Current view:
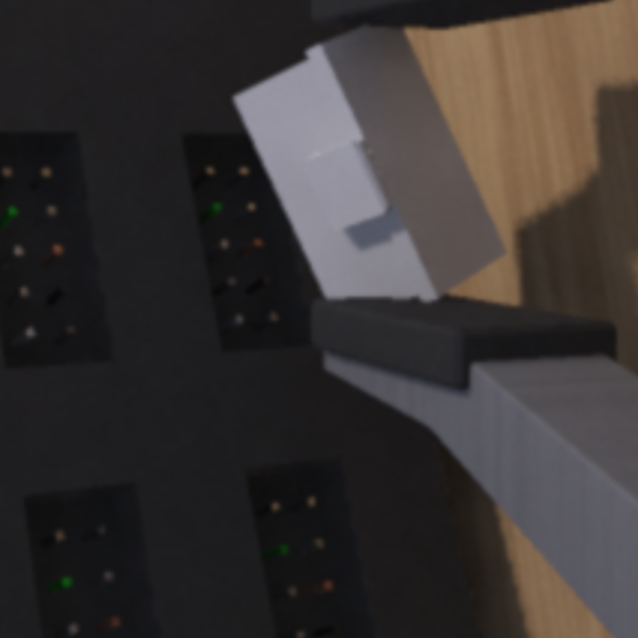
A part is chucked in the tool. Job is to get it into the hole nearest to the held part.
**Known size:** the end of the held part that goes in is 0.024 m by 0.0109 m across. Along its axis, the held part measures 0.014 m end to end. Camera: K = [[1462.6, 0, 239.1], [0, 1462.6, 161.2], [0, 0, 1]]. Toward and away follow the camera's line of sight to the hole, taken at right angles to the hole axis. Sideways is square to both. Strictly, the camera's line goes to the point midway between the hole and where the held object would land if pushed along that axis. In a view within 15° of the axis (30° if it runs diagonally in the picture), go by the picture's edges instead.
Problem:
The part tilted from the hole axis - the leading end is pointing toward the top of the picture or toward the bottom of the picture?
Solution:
up
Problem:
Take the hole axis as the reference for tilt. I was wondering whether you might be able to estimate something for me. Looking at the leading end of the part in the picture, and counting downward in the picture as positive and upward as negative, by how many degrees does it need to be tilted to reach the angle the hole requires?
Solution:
+10°
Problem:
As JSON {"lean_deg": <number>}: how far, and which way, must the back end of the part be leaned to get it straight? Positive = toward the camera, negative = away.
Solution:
{"lean_deg": 5}
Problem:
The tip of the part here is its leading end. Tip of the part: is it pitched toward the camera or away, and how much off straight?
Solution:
Toward, 5°
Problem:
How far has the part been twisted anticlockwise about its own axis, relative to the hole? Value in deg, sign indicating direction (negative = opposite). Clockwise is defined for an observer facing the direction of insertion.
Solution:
23
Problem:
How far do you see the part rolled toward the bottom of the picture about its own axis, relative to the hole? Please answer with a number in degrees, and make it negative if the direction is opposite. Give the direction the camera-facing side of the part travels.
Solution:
23
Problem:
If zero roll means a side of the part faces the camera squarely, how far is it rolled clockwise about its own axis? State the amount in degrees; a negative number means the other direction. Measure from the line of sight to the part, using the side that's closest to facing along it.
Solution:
-4
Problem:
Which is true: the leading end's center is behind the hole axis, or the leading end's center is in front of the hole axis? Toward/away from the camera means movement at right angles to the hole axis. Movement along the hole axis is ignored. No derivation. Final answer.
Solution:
behind
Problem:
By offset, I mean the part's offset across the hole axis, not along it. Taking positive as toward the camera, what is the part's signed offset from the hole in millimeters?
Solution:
-1.8 mm
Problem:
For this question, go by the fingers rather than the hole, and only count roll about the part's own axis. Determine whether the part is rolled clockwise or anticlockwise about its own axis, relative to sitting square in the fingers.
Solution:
anticlockwise
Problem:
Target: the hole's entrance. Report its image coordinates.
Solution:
(248, 238)
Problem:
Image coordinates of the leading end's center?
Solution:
(318, 190)
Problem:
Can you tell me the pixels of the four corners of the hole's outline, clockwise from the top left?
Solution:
(180, 132), (271, 133), (316, 345), (222, 352)
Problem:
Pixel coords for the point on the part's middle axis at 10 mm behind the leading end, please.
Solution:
(385, 163)
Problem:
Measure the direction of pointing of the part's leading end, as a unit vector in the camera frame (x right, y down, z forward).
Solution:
[-0.60, 0.27, 0.75]
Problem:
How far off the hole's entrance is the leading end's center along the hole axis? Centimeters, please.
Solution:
1.25 cm
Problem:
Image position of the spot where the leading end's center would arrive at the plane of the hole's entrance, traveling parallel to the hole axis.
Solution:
(261, 232)
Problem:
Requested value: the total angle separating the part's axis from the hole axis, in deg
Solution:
11
